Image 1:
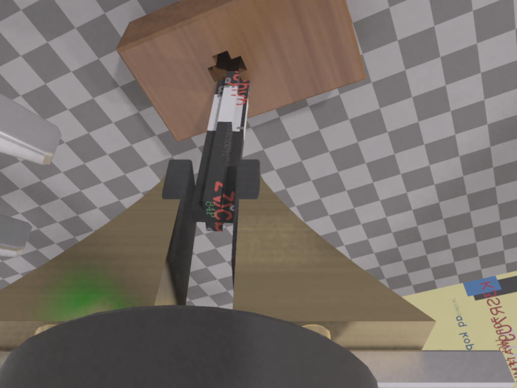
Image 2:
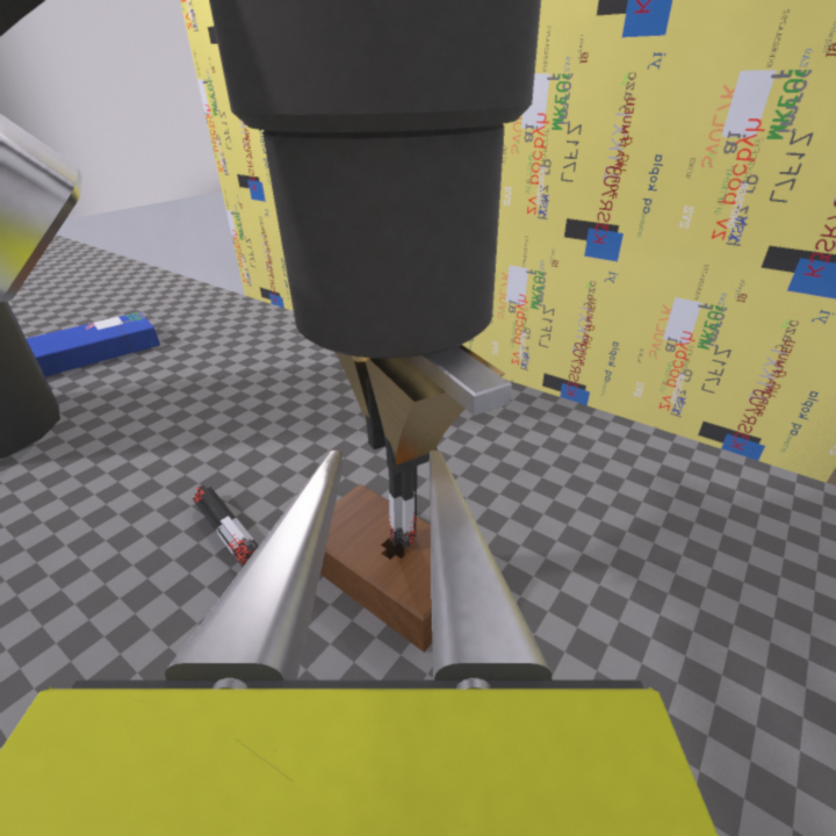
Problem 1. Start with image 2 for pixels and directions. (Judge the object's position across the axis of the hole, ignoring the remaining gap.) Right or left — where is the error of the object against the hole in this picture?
Right

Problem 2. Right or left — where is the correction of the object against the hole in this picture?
Left

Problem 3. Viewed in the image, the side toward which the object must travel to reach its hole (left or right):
Left

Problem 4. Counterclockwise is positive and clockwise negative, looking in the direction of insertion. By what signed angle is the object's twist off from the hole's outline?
-22°

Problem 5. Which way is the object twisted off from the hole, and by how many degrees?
Clockwise, 22°

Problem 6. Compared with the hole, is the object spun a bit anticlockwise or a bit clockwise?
clockwise

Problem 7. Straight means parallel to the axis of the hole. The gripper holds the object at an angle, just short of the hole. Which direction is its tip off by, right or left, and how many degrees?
Left, 2 degrees

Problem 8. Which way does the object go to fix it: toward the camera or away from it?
Toward the camera, 4 mm.

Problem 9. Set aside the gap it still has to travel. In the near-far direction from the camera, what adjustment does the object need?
Move it nearer the camera.

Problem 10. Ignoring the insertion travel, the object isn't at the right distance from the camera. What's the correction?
Bring it closer to the camera.

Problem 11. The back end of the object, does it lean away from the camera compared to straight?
No

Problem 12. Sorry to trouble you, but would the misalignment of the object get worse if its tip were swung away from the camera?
Yes

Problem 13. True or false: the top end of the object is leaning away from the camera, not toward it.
False
